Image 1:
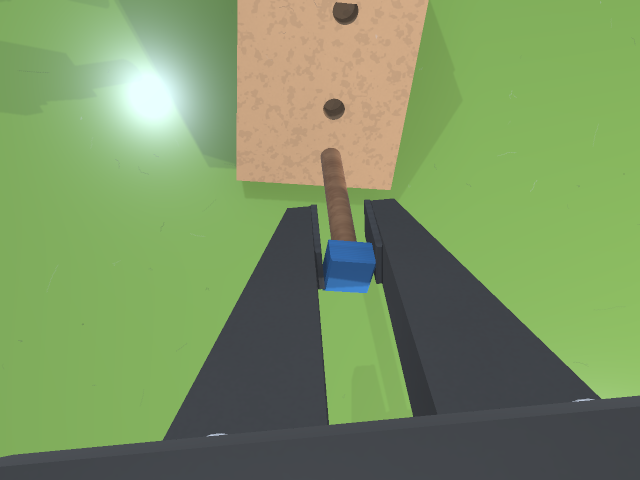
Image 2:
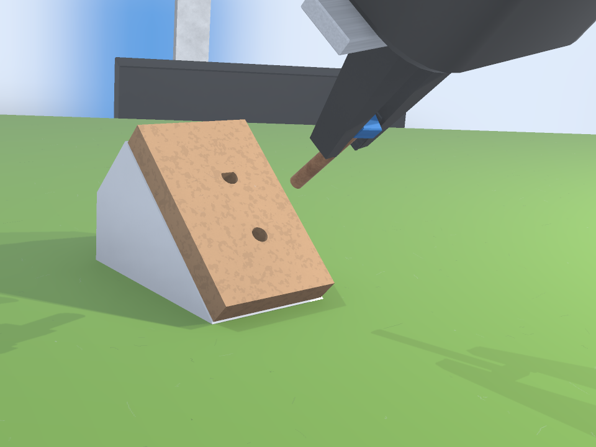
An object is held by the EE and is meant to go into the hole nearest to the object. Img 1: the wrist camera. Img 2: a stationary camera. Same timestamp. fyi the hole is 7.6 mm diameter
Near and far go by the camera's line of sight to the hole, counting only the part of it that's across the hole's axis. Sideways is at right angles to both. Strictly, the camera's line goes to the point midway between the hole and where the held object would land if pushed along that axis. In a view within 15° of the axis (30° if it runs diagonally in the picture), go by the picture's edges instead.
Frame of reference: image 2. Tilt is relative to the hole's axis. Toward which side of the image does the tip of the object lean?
Left

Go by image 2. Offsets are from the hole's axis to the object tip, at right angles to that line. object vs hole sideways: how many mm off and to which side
2 mm, left

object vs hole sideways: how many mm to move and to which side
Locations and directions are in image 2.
2 mm, right

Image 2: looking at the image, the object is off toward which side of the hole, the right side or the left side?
the left side

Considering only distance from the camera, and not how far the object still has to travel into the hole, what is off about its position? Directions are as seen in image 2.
It is too close to the camera

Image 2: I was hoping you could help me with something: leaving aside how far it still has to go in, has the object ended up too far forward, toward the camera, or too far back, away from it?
forward

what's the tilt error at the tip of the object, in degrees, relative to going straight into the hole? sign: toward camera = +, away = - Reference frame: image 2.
-3°

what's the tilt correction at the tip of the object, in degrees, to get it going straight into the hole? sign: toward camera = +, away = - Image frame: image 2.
+3°
